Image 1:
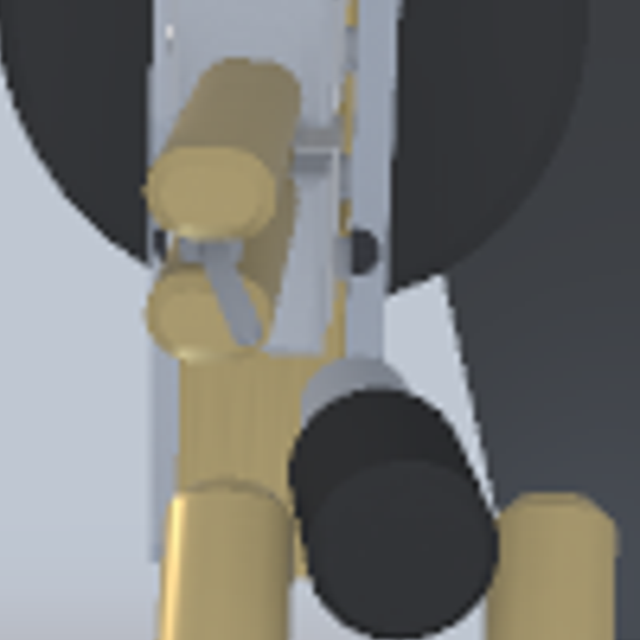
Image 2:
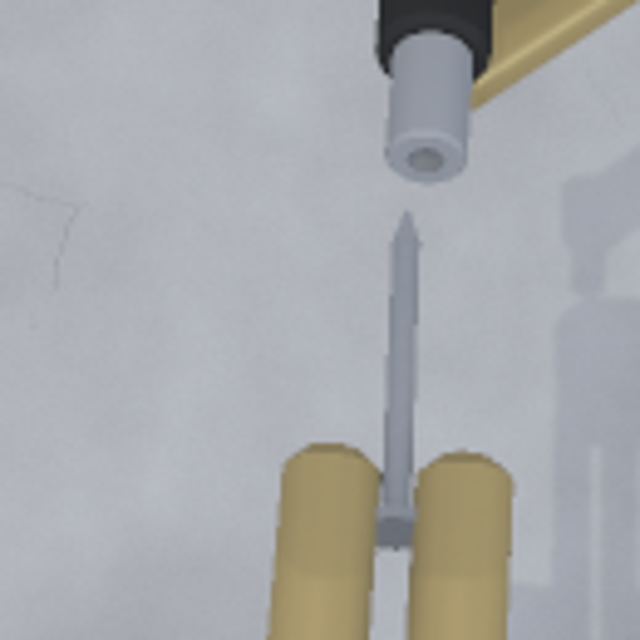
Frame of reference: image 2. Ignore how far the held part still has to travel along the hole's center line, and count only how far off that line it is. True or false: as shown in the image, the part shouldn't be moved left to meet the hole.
True
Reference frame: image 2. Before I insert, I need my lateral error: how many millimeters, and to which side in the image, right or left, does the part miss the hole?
1.2 mm, left
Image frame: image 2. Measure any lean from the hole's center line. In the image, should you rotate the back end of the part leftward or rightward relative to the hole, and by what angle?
Leftward, 1.5°
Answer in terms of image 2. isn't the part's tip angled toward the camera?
no
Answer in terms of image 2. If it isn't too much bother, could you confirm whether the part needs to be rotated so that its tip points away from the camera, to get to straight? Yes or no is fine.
No
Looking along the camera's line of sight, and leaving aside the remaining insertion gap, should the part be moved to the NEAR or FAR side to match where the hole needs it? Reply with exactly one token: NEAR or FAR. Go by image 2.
FAR
